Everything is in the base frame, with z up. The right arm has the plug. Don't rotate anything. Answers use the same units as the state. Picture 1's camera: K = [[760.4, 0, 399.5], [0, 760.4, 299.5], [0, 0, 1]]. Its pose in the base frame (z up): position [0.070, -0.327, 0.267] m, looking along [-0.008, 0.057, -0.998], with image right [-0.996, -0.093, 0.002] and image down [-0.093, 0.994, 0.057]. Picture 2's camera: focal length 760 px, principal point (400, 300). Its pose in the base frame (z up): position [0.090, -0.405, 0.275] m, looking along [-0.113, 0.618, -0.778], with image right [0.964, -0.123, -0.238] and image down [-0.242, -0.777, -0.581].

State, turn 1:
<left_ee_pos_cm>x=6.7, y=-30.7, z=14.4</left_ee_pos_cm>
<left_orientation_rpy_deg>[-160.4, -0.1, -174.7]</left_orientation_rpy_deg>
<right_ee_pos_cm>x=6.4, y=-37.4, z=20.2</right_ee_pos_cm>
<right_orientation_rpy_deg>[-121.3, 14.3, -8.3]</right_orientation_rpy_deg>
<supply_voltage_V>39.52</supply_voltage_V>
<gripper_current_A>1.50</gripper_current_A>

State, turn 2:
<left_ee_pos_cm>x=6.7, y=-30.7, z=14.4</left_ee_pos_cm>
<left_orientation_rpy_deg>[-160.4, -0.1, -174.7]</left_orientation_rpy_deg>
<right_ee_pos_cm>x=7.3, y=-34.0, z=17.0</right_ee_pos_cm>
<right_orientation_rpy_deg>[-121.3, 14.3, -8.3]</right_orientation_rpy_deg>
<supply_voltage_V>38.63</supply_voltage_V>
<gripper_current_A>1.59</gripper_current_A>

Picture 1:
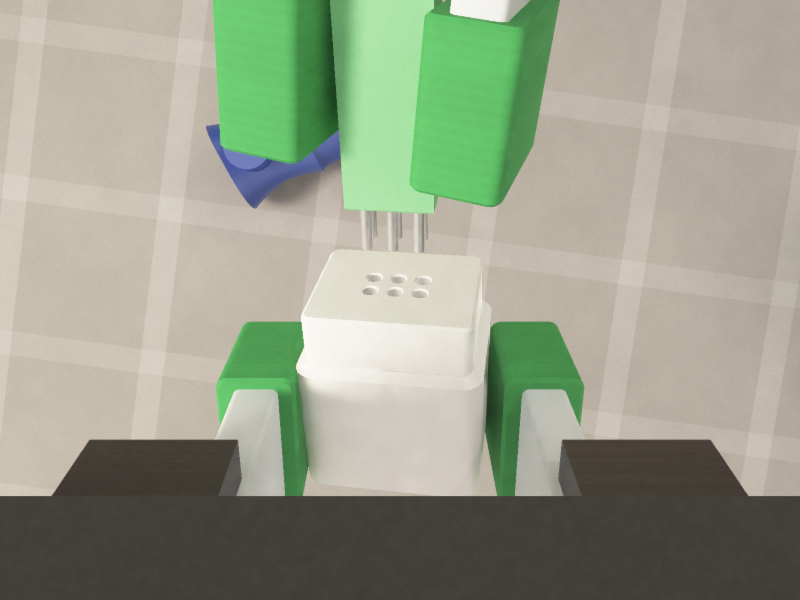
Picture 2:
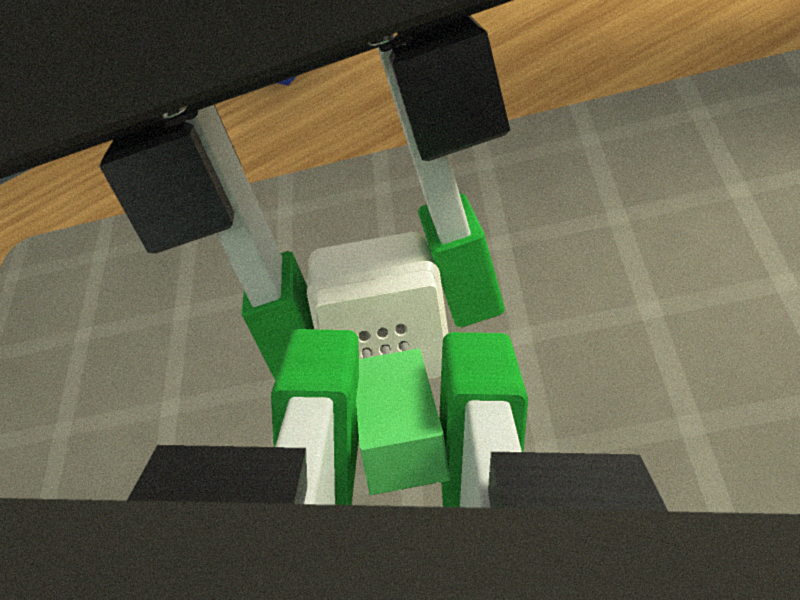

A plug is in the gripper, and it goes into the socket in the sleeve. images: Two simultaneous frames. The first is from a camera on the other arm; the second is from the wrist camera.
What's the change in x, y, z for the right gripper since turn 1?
x=0.9, y=3.4, z=-3.2
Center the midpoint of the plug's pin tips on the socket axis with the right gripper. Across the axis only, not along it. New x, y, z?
x=7.3, y=-34.0, z=17.0
